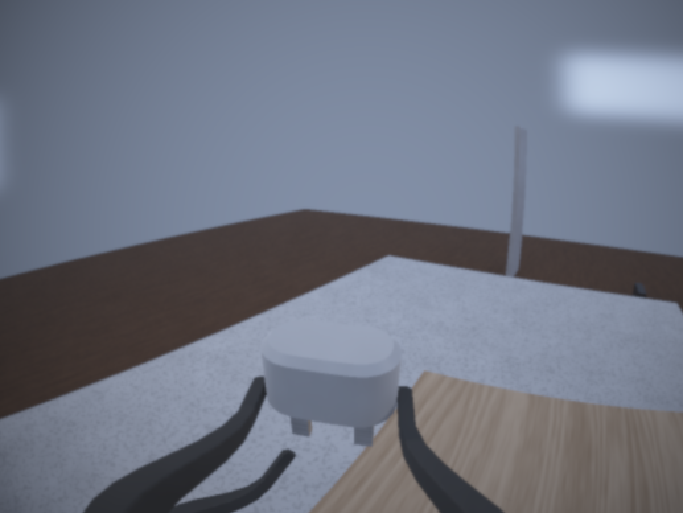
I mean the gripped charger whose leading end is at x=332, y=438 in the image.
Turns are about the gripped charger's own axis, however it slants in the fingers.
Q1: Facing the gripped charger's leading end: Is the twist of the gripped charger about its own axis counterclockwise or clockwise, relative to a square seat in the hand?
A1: counterclockwise

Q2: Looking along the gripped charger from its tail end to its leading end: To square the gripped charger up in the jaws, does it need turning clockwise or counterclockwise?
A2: counterclockwise

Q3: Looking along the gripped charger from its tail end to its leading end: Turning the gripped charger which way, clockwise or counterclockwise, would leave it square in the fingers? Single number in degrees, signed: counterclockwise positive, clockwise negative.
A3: 6
